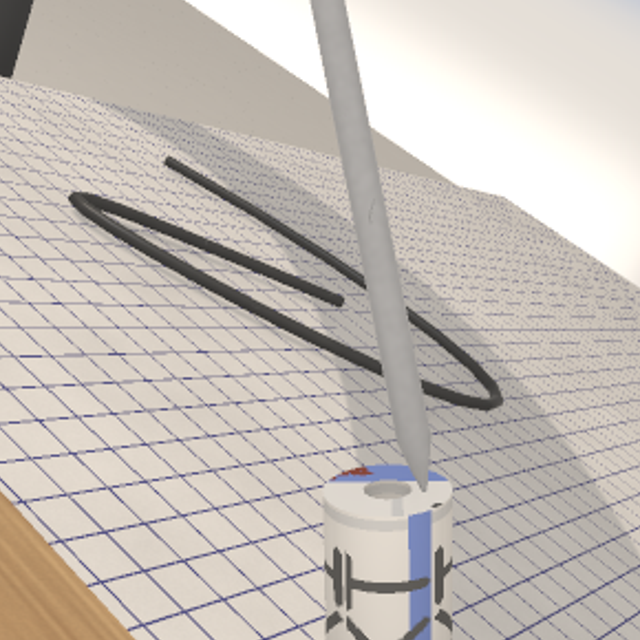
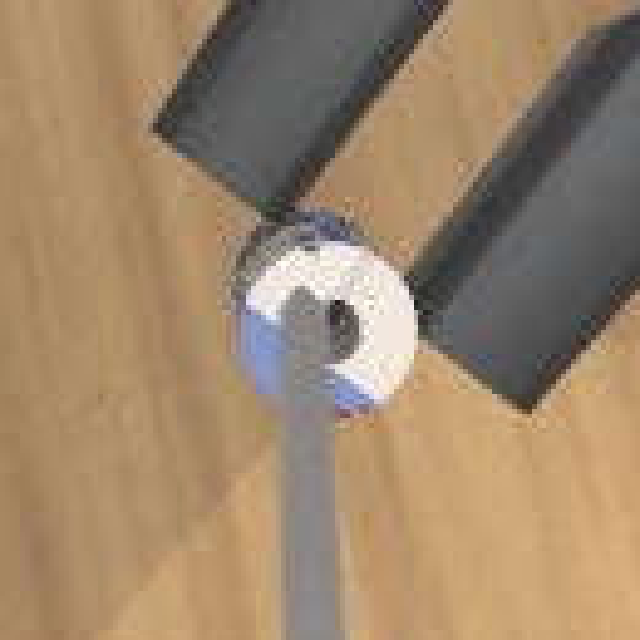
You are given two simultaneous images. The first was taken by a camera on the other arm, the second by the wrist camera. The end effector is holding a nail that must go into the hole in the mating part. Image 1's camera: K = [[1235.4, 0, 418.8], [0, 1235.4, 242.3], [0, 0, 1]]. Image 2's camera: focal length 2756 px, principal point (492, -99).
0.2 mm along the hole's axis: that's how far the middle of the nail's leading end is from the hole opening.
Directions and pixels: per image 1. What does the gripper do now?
Tilt the nail's tail end 11 degrees right and 16 degrees toward the camera, pivoting on its leading end. Shift the nail 2 mm left and 1 mm away from the camera. Then guide it straight in.
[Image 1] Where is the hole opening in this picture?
(387, 489)
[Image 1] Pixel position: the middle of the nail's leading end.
(424, 491)
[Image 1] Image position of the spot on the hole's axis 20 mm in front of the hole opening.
(385, 194)
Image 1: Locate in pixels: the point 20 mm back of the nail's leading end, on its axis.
(366, 196)
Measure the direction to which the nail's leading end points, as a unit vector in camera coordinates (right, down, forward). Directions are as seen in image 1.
[0.20, 0.98, -0.07]
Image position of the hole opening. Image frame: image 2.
(329, 331)
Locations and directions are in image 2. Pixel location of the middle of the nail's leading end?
(301, 287)
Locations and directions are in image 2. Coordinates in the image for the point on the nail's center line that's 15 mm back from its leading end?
(306, 430)
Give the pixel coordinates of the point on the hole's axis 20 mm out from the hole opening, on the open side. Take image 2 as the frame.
(352, 382)
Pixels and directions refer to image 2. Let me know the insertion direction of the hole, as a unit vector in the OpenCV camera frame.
[-0.11, 0.05, 0.99]
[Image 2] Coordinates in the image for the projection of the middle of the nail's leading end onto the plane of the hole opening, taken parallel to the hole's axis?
(301, 286)
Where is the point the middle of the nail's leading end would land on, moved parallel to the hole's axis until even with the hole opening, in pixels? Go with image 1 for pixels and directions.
(424, 494)
